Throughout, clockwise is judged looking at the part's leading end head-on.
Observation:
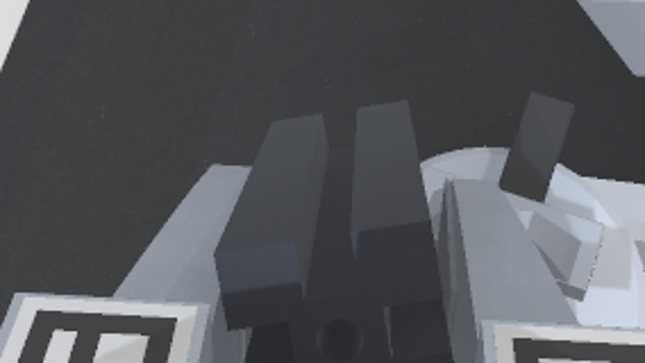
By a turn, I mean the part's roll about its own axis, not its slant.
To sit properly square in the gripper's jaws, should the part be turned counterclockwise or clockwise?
counterclockwise
